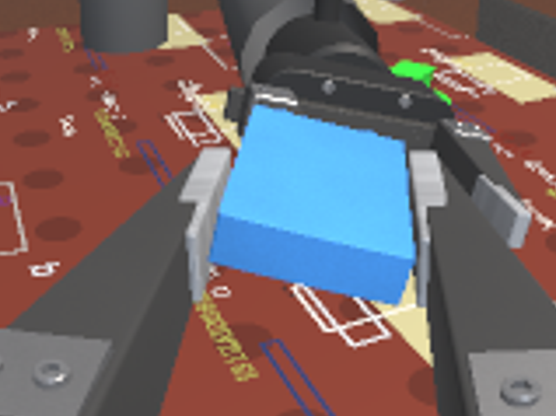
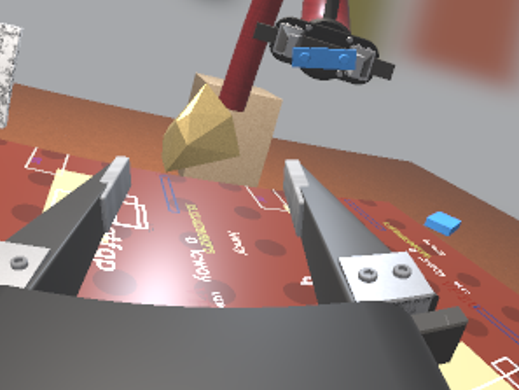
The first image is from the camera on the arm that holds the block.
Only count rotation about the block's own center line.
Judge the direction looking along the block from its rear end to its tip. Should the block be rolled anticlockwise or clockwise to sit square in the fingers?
Anticlockwise
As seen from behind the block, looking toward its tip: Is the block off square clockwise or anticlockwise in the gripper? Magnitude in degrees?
Clockwise, 14°
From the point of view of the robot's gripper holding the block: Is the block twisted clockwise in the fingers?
Yes
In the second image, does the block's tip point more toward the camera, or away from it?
Toward
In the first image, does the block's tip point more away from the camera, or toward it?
Away
